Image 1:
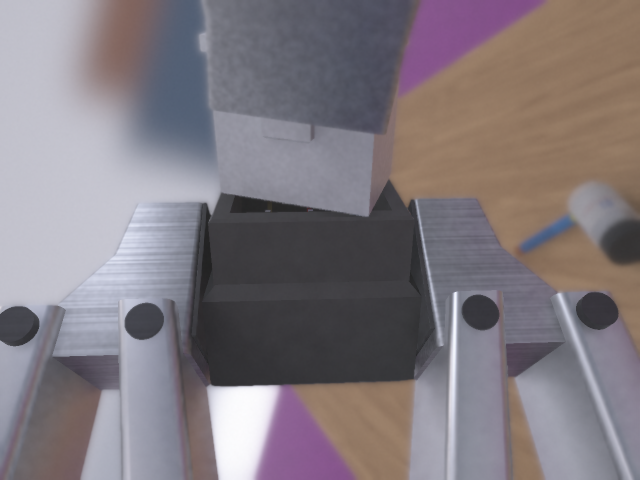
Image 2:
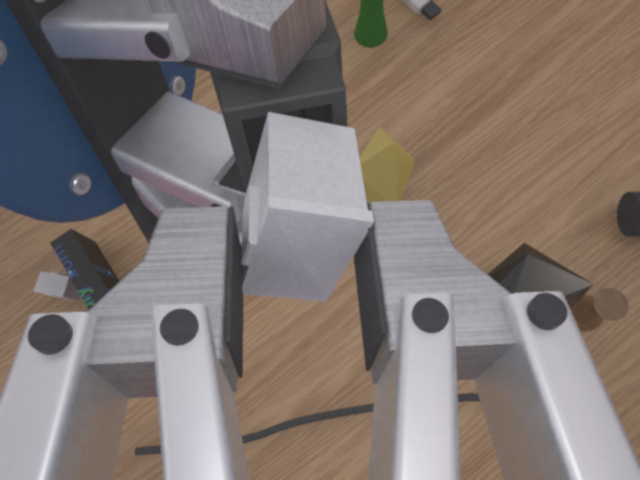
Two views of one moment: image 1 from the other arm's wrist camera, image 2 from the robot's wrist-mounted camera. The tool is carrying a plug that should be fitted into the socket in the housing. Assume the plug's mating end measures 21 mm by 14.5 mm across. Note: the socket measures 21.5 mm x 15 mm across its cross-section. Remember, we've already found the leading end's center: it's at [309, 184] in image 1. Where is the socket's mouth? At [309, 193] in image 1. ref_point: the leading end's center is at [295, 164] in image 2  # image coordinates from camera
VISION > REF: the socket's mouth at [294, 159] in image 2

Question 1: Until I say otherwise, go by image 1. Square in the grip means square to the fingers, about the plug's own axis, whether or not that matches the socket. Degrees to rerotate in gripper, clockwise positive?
-14.9°
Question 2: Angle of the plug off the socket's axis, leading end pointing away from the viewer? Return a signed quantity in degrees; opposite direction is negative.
+6.6
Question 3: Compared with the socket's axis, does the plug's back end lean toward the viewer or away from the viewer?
toward
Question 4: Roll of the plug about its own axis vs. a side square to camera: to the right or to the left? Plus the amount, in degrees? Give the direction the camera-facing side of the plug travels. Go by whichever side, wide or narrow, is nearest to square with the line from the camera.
left, 19.4°
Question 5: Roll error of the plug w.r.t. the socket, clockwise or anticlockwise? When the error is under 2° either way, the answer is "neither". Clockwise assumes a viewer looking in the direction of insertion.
clockwise
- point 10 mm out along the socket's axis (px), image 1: [309, 124]
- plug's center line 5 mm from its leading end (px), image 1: [309, 151]
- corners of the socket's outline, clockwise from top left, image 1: [240, 179], [375, 177], [392, 210], [229, 213]
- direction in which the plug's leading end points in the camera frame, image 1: [-0.01, 0.86, 0.51]
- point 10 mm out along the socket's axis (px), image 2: [303, 200]
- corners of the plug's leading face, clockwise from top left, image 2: [268, 110], [354, 127], [318, 208], [244, 197]
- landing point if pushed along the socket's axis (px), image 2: [294, 159]
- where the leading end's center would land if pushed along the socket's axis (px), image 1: [309, 193]
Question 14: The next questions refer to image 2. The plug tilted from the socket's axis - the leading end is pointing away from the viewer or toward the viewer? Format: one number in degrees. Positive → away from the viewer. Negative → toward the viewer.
0.0
